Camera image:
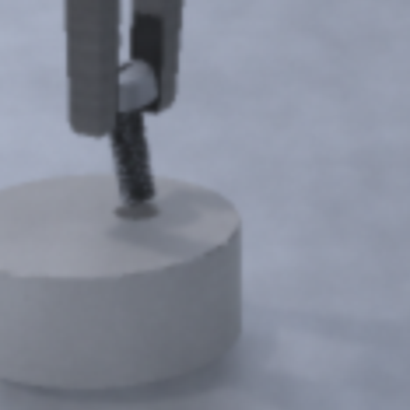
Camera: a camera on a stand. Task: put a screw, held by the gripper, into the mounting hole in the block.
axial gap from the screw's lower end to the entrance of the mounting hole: 1.1 mm
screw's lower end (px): [138, 196]
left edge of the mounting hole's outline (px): [116, 212]
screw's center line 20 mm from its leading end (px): [122, 108]
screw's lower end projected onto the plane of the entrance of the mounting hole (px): [138, 201]
